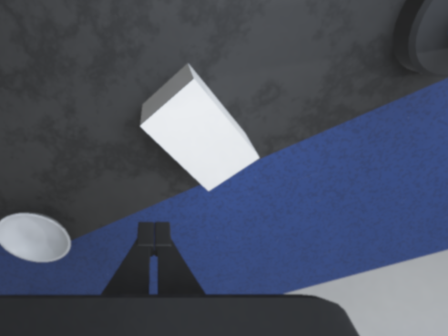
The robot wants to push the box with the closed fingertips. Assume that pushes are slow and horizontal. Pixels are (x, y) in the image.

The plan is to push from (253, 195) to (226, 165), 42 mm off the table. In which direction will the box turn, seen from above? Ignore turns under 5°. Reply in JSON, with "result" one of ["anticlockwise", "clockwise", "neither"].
{"result": "neither"}
